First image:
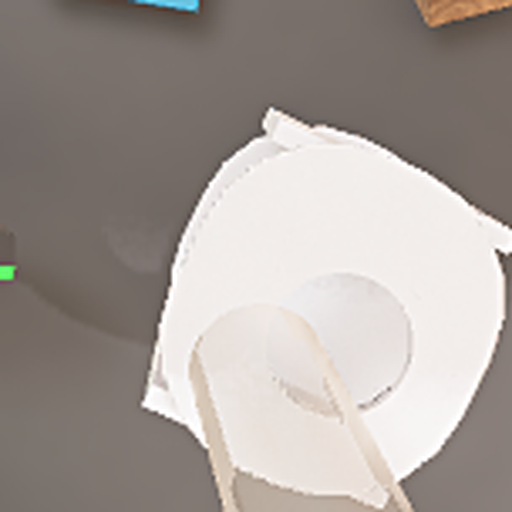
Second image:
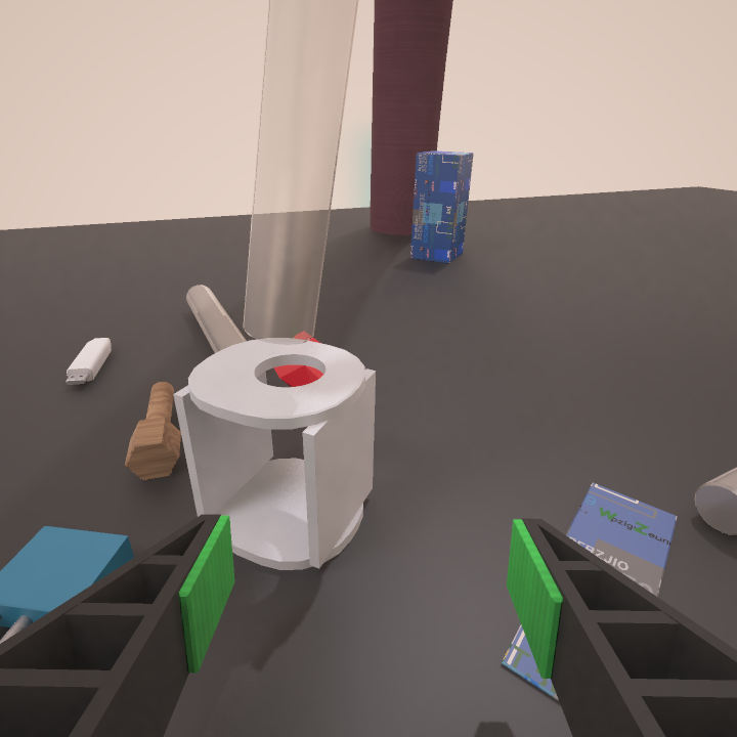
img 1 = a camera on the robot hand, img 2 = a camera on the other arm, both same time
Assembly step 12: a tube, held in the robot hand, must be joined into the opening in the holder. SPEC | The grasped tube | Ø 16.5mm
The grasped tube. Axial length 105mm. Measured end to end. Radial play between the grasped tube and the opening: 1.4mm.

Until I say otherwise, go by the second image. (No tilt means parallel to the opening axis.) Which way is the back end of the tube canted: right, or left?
It's canted right.

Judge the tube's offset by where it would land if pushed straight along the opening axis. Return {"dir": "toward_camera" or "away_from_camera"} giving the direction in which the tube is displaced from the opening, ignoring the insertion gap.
{"dir": "toward_camera"}

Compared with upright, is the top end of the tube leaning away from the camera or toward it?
away

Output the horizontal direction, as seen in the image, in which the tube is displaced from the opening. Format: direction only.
left

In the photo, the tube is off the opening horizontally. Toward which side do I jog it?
The right side

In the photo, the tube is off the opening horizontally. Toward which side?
The left side
